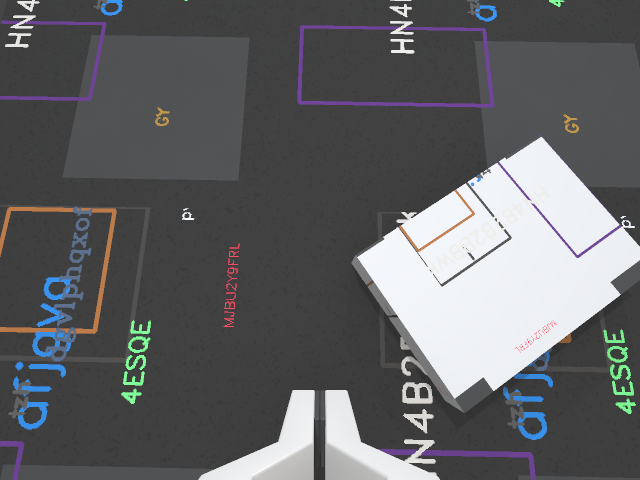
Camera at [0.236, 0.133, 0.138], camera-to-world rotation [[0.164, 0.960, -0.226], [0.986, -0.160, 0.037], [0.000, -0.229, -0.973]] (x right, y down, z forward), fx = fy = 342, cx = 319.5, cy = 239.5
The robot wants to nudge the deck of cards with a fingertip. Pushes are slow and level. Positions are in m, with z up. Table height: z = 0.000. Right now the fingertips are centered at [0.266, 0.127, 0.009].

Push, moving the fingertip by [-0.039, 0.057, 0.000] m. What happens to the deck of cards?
It slides, and turns clockwise by about 10° (seen from above).

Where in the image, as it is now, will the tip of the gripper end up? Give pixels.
[450, 276]
